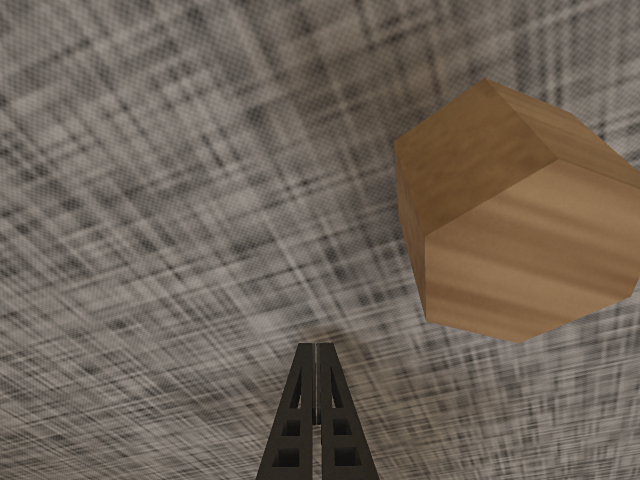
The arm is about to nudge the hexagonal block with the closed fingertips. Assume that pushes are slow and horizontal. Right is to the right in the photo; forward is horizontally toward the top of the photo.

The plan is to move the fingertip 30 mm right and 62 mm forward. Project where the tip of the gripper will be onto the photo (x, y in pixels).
(462, 166)

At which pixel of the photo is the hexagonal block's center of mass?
(501, 212)

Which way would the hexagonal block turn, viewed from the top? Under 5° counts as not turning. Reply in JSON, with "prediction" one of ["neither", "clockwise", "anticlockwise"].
{"prediction": "clockwise"}

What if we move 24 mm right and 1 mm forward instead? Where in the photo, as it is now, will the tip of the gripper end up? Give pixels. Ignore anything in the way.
(397, 349)

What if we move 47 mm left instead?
(154, 354)

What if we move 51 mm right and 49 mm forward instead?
(546, 216)

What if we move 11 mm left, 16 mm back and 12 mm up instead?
(278, 419)

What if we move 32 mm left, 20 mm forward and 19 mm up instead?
(175, 374)
